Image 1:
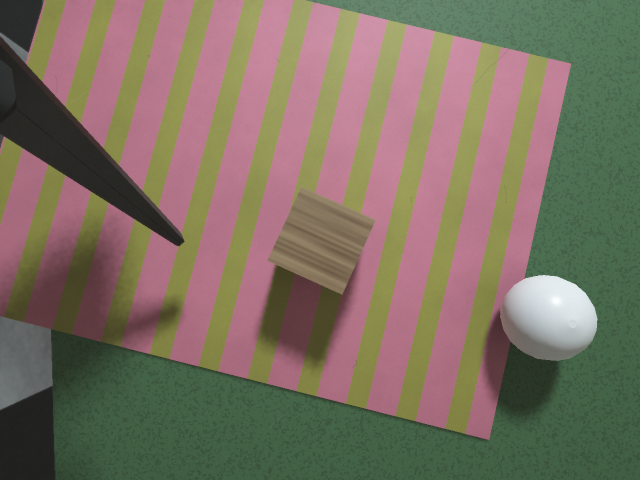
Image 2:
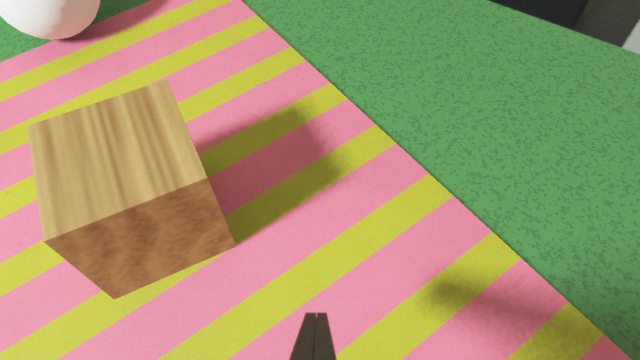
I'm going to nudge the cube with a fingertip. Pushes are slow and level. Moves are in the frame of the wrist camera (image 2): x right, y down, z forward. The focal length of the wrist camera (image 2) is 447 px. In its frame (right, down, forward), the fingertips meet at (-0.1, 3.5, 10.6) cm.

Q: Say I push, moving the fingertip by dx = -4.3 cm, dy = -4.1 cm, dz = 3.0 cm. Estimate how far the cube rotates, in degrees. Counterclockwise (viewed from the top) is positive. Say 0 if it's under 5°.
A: 22

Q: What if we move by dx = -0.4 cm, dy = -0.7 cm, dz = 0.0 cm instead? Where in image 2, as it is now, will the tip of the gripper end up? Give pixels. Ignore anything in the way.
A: (298, 296)
